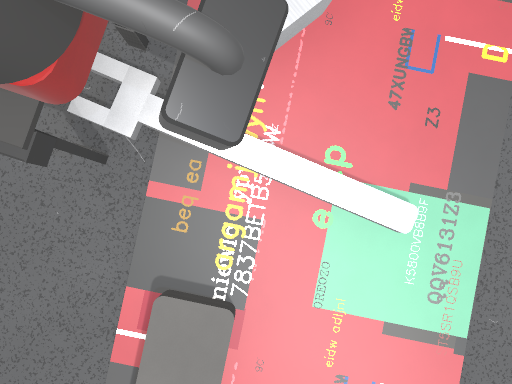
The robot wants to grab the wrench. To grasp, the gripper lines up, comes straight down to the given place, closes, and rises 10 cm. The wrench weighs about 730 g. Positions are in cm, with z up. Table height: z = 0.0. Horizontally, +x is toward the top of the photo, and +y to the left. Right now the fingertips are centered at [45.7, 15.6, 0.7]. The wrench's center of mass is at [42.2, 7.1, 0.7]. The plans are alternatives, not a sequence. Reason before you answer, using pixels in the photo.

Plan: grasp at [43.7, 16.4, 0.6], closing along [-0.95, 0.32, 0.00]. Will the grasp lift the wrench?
Open fingertips: [90, 179] and [127, 74]
Their height above the table: 0.6 cm
Way in: a finger hits the wrench at [127, 72].
Answer: No

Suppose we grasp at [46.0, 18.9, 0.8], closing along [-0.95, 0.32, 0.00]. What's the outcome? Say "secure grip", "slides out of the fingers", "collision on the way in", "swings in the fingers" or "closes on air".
Open fingertips: [57, 148] and [95, 44]
Their height above the table: 0.8 cm
Way in: clear.
The fingers overlap it by 0.6 cm from their tips.
Width at the pads: 4.9 cm
Once gripped, the pads press on it head-on.
Weight: about 730 g
Center of mass: [231, 145], 12.1 cm horizontally from the middle of where it's gripped
That's more twist than the pads can resist.
Answer: swings in the fingers

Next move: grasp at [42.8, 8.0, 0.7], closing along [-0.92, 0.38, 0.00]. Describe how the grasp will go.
Open fingertips: [197, 189] and [240, 87]
Their height above the table: 0.7 cm
Way in: clear.
The fingers overlap it by 0.6 cm from their tips.
Width at the pads: 2.2 cm
Once gripped, the pads press on it head-on.
Weight: about 730 g
Center of mass: [231, 145], 1.1 cm horizontally from the middle of where it's gripped
The pads can hold that.
Answer: It's held firmly, and lifts cleanly.

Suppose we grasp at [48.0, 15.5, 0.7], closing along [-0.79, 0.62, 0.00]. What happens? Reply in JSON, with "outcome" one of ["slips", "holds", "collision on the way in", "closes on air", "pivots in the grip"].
Open fingertips: [86, 113] and [156, 27]
Their height above the table: 0.7 cm
Way in: a finger hits the wrench at [89, 118].
Answer: {"outcome": "collision on the way in"}
